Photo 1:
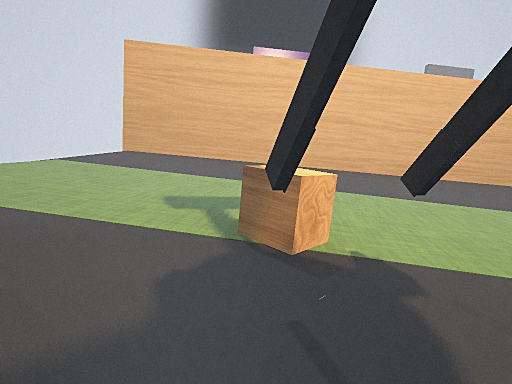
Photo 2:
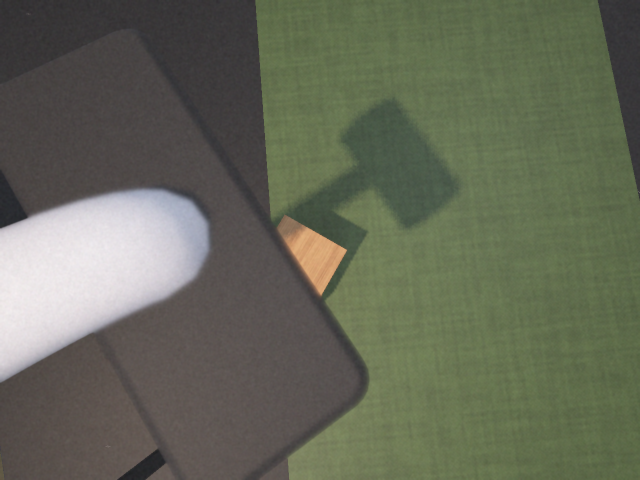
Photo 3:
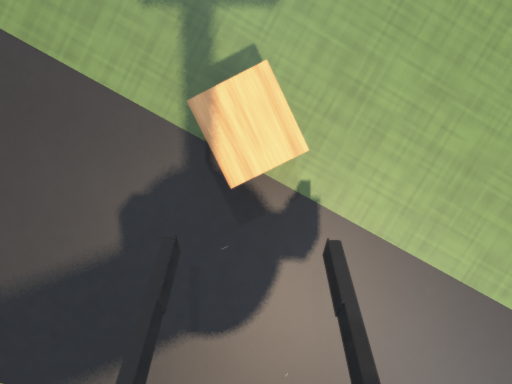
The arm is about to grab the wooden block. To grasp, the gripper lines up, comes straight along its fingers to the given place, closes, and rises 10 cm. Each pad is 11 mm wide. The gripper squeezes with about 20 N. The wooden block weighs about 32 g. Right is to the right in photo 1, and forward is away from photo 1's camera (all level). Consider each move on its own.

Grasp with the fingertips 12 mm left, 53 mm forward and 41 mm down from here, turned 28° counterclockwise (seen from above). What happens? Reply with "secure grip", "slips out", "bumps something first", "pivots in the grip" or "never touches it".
bumps something first

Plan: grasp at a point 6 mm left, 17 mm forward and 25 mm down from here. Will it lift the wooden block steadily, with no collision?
No

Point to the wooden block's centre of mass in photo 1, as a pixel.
(286, 204)

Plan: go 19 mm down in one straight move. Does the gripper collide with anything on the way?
No

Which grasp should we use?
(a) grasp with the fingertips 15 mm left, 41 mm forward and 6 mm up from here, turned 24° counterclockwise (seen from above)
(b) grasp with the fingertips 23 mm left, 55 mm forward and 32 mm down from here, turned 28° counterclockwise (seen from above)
(b)

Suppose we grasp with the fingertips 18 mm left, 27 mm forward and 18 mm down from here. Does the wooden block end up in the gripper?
No

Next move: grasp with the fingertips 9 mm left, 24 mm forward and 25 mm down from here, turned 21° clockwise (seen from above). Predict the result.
A finger catches its edge, and pushes it aside.

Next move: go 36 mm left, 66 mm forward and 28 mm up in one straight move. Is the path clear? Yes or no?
Yes

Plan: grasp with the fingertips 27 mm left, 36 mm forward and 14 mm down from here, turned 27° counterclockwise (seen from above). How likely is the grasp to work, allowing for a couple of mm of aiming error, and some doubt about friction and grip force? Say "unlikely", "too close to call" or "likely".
too close to call

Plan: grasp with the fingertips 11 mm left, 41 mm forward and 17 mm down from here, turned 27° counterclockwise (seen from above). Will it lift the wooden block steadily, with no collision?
Yes
